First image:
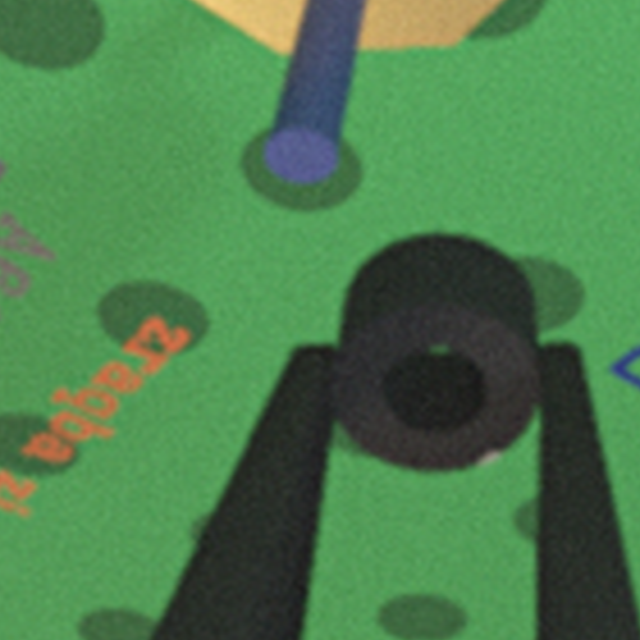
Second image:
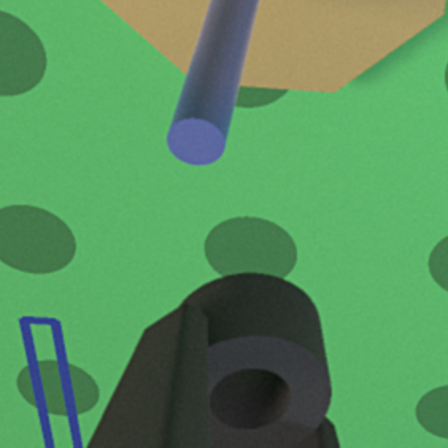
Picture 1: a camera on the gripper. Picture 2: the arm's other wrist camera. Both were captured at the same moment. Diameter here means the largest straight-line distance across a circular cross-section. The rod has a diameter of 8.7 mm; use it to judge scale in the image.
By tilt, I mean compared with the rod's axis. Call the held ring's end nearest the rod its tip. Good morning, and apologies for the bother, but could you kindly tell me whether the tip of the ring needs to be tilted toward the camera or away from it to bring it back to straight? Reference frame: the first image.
Toward
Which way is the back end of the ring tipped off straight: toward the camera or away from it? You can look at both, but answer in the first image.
The back end is tipped toward the camera.
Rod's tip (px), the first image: [300, 156]
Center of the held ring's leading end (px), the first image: [440, 312]
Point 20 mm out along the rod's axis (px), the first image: [271, 284]
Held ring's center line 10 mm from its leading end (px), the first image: [436, 374]
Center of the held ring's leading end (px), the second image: [245, 331]
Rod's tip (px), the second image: [195, 142]
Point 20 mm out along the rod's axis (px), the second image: [170, 235]
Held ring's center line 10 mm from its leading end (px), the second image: [249, 385]
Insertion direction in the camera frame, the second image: [0.06, -0.54, 0.84]
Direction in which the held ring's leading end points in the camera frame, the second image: [-0.12, -0.45, 0.88]
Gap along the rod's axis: 21.6 mm
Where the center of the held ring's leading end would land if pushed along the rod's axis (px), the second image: [263, 225]
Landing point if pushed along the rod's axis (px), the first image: [452, 172]
